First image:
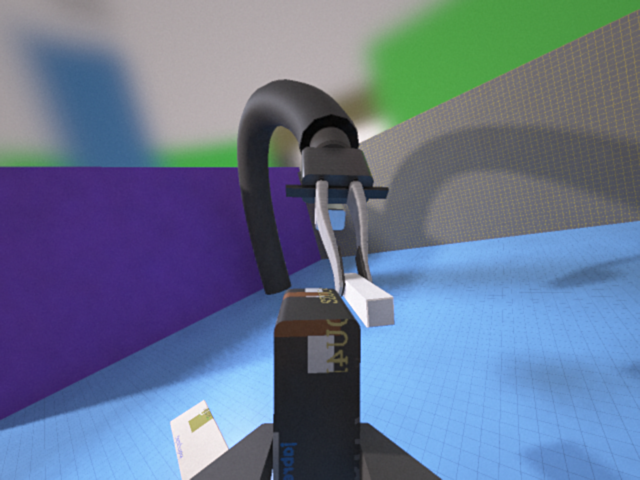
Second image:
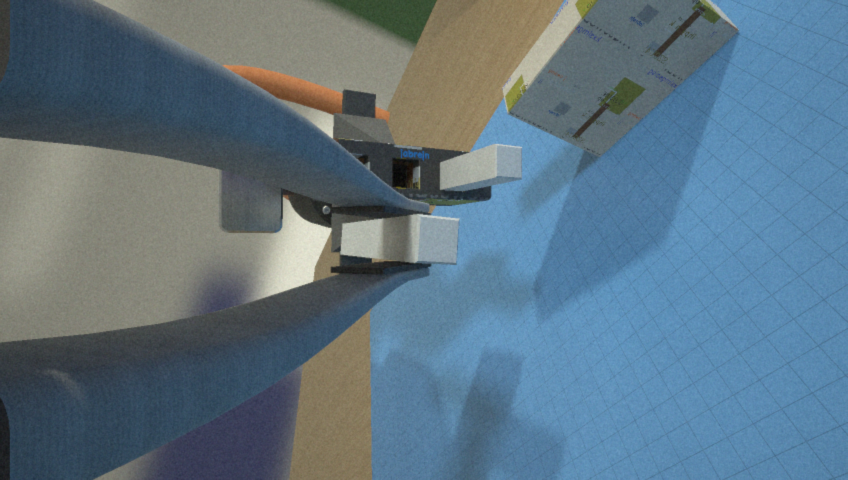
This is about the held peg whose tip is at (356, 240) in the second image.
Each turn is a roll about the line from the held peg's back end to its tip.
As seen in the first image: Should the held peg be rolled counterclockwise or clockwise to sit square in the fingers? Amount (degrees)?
clockwise, 4.1°
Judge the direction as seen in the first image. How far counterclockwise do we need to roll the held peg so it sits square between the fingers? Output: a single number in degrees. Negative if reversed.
-4.1
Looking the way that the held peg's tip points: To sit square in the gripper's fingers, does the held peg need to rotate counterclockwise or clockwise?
counterclockwise
